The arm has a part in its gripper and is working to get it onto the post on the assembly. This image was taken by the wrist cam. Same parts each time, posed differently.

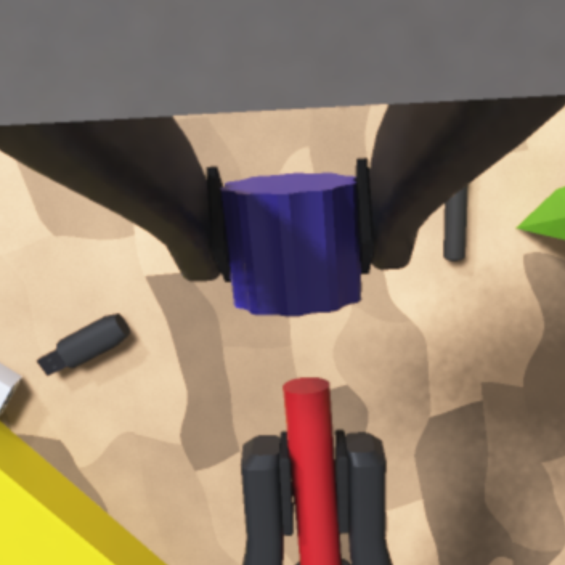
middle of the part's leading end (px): [298, 298]
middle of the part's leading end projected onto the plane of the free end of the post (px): [306, 385]

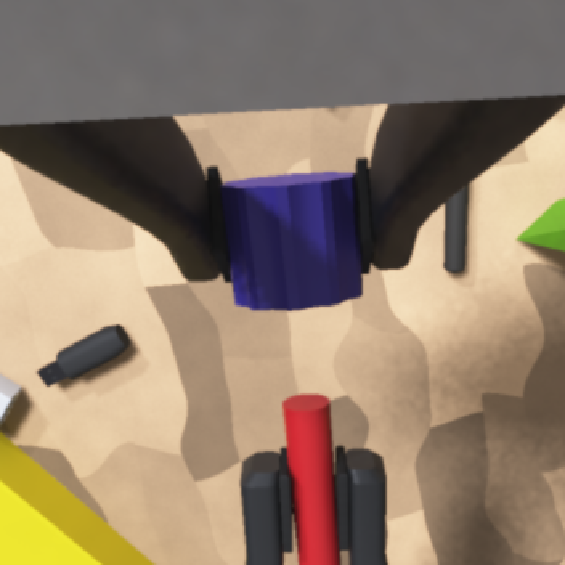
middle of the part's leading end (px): [299, 296]
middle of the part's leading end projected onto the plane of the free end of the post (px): [308, 398]

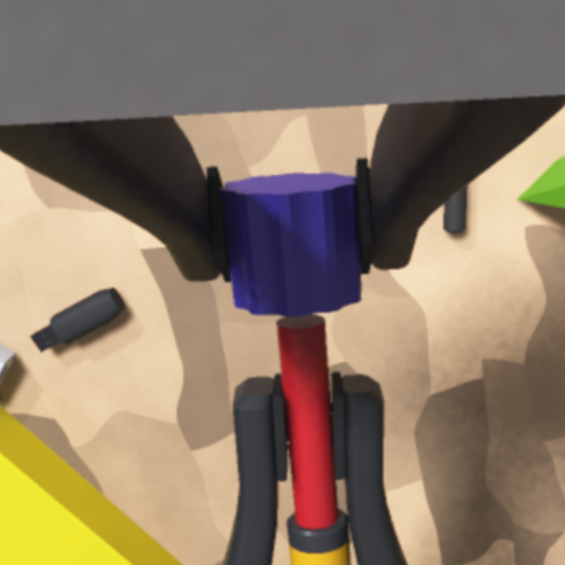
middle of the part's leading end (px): [298, 298]
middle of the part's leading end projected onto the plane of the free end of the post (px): [300, 320]

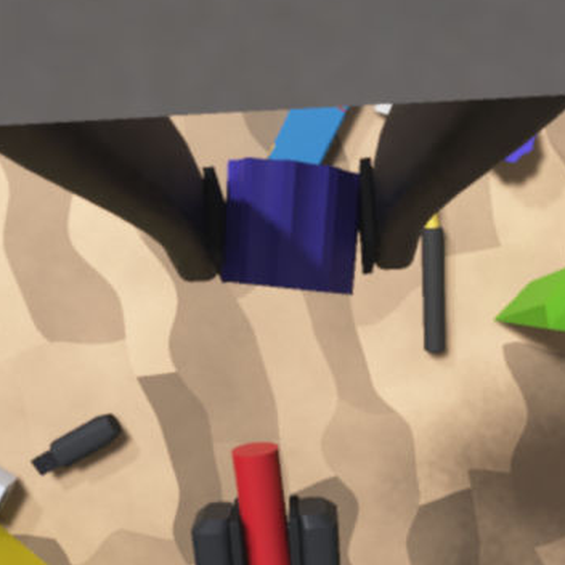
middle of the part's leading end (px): [288, 288]
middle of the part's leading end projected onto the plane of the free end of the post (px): [305, 445]

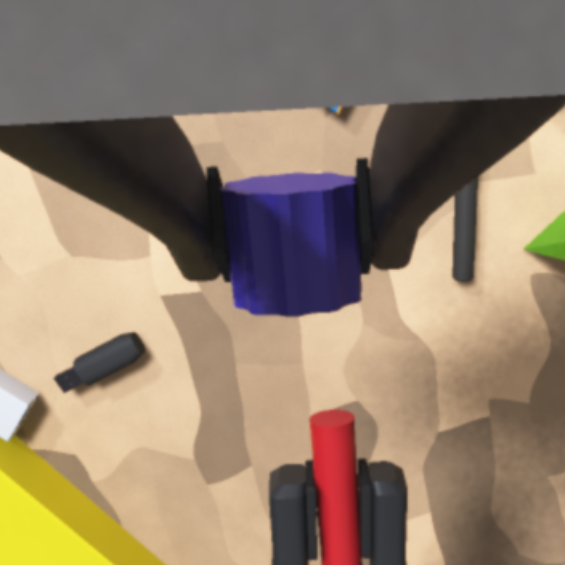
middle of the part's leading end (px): [298, 298]
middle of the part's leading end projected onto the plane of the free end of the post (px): [309, 427]

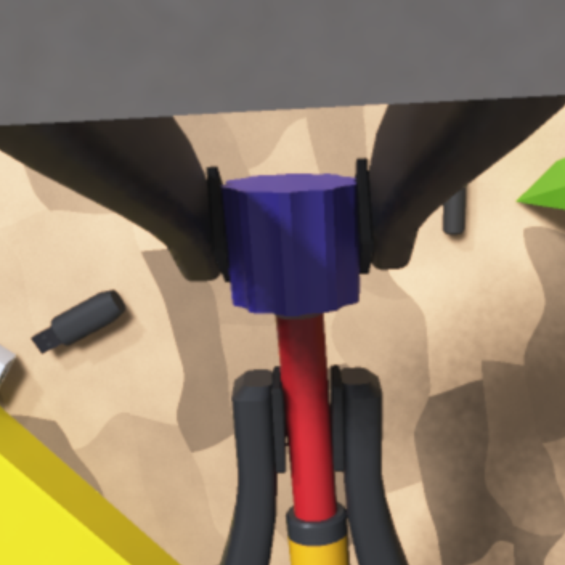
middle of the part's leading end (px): [297, 298]
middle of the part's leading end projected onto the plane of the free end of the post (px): [298, 315]

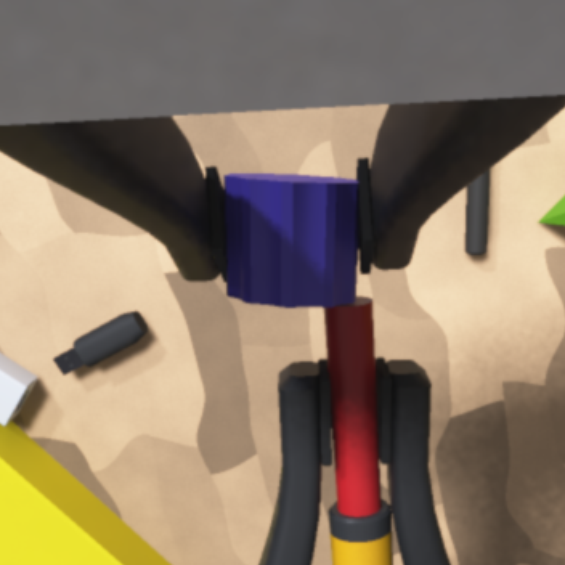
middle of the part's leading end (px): [292, 295]
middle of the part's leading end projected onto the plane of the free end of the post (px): [293, 305]

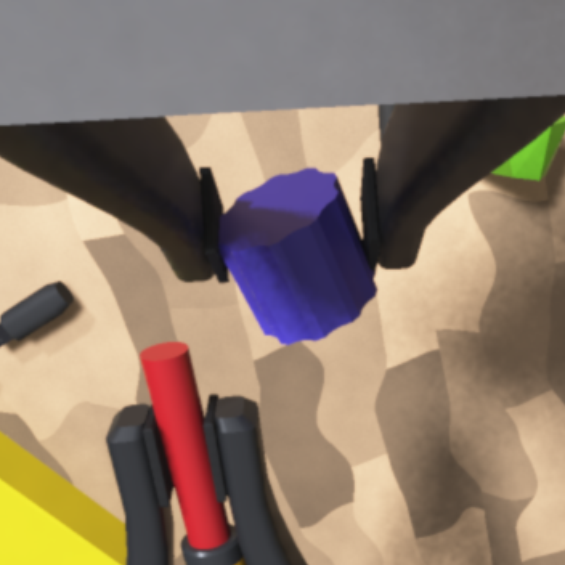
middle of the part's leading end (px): [318, 302]
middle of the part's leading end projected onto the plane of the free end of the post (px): [322, 324]
